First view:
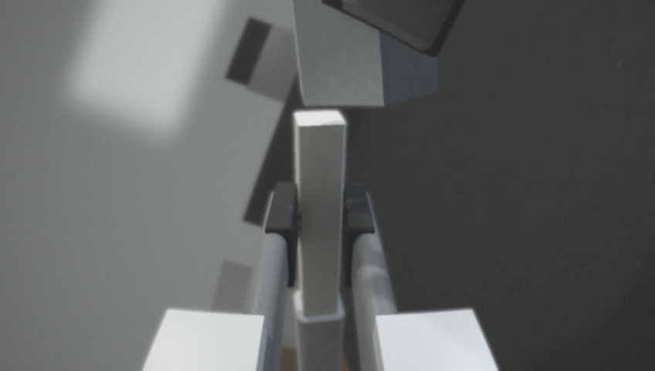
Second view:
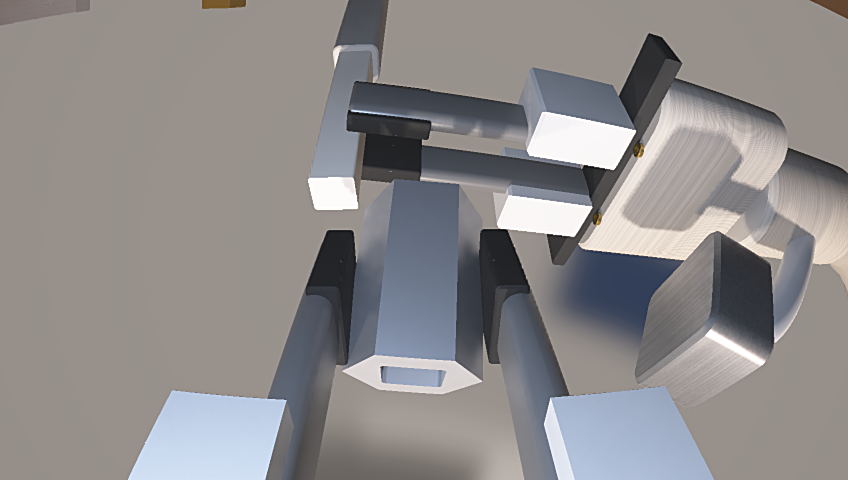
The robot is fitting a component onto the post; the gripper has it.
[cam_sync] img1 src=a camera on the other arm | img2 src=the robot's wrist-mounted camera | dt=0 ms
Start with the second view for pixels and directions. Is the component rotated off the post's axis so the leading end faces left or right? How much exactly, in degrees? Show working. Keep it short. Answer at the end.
Leading end at [423, 213]
30 mm back along its center line: [415, 325]
If it were straight, that would be at [425, 319]
The difference has a component of 8.0 px left
At about 4.64 px/mm, that's 8.0 / 4.64 = 1.7 mm
Its tail end leans asin(1.7 / 30) = 3° that way, so its leading end points right
=> right, 3 degrees
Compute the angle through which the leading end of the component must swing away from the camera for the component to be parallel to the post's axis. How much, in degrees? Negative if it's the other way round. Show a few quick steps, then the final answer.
Leading end at [423, 213]
30 mm back along its center line: [415, 325]
If it were straight, that would be at [425, 319]
The difference has a component of 7.4 px away from the camera
At about 2.28 px/mm, that's 7.4 / 2.28 = 3.2 mm
Its tail end leans asin(3.2 / 30) = 6° that way, so its leading end points toward the camera
=> +6
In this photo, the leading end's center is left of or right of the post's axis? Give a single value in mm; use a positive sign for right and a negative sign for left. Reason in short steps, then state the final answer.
Leading end at [423, 213], post at [333, 194]
Gap along the axis ≈ 12.7 mm
Pushed straight on, it lands at [423, 177]
Its miss has a component of 88.2 px right
Scale that way ≈ 3.66 px/mm
Offset = 88.2 / 3.66 = 24.1 mm
=> +24.1
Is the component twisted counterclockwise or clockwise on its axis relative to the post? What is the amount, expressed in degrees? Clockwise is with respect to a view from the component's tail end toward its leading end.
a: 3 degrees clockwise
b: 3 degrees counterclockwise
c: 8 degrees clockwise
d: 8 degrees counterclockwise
a
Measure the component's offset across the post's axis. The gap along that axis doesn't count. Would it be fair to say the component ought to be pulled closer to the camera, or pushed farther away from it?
pushed
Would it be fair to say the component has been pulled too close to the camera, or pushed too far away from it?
pulled
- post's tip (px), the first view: [319, 117]
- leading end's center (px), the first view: [365, 92]
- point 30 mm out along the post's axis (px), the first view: [320, 7]
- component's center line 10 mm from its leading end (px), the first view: [361, 44]
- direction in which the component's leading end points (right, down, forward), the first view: [0.10, 0.91, 0.41]
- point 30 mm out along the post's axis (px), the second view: [320, 284]
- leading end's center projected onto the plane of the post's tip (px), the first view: [362, 150]
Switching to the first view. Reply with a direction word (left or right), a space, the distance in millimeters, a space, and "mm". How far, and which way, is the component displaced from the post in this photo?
right 10.6 mm
